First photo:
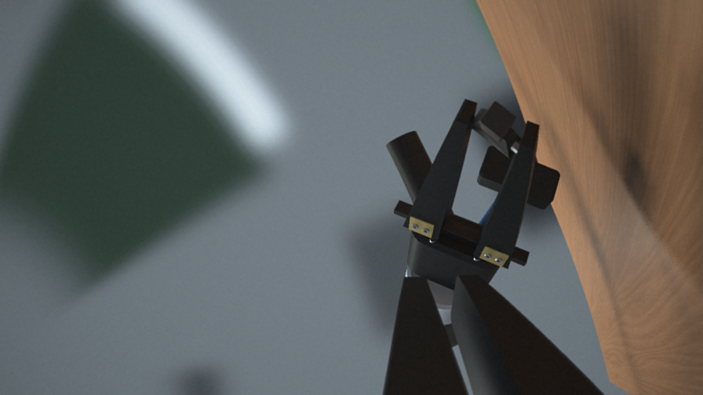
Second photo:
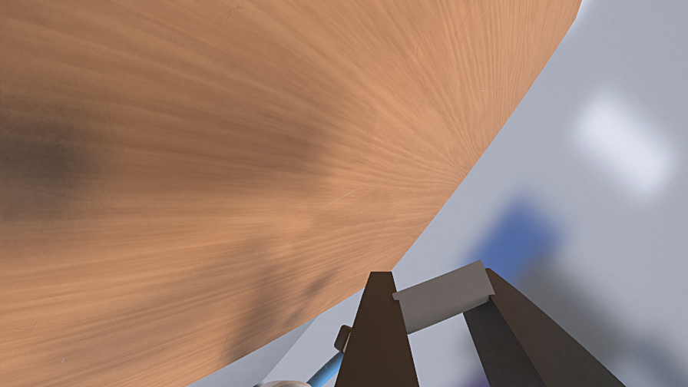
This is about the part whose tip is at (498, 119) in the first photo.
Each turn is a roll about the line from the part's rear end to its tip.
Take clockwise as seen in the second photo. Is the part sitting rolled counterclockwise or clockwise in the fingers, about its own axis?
counterclockwise

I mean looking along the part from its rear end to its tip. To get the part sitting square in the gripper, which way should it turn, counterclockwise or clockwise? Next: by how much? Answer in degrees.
18.8° clockwise
